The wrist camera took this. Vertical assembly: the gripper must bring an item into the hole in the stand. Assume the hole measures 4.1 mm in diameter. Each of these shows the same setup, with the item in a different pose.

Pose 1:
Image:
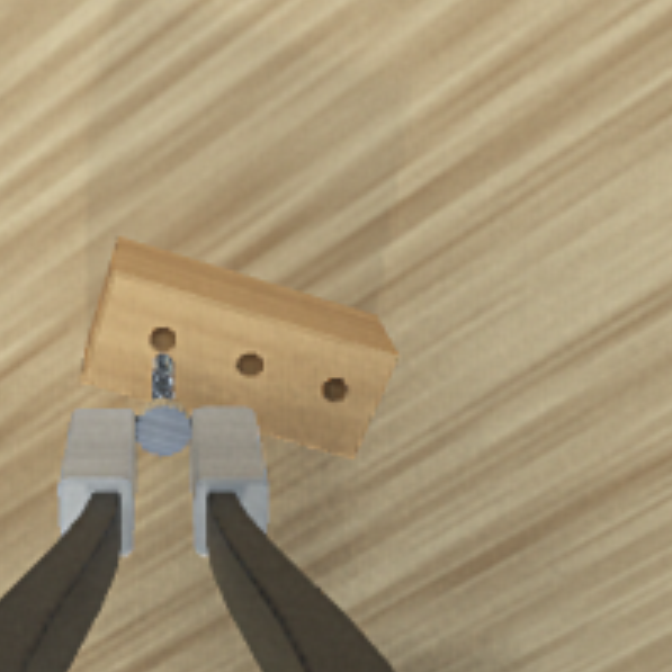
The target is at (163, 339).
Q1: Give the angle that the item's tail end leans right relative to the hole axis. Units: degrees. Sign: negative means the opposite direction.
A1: 0

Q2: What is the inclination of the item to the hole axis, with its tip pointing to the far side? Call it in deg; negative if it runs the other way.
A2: 0

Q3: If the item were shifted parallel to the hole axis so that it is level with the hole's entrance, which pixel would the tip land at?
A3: (163, 339)

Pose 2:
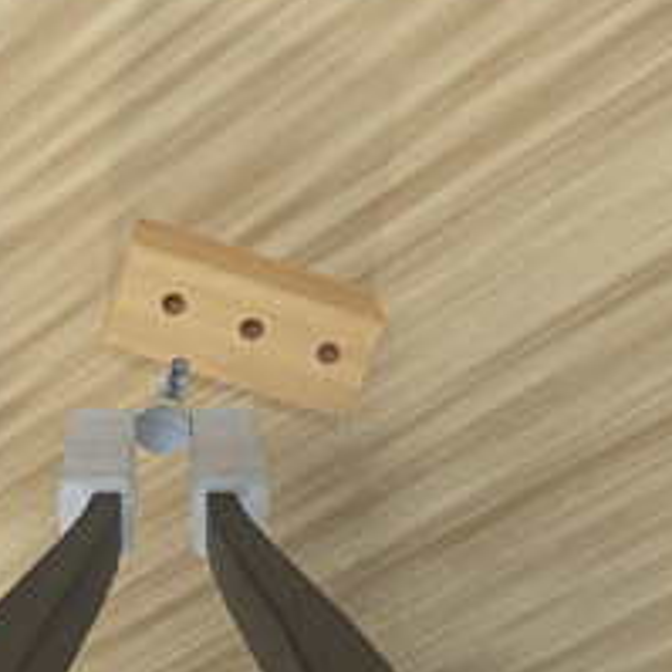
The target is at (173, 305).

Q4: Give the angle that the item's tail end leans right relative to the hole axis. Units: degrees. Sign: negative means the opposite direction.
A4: -3

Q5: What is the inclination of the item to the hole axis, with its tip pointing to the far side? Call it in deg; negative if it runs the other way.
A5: 1

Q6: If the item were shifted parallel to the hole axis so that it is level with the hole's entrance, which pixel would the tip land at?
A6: (186, 304)

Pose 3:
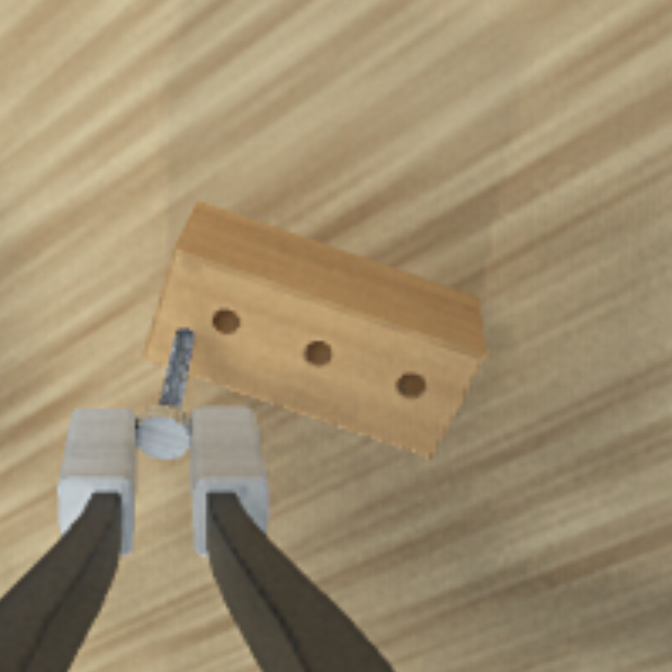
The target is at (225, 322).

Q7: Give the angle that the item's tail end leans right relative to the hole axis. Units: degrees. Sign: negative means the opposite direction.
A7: 5

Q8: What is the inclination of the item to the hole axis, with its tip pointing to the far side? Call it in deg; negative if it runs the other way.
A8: -5

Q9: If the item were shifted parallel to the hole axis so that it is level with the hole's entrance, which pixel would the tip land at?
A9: (191, 320)
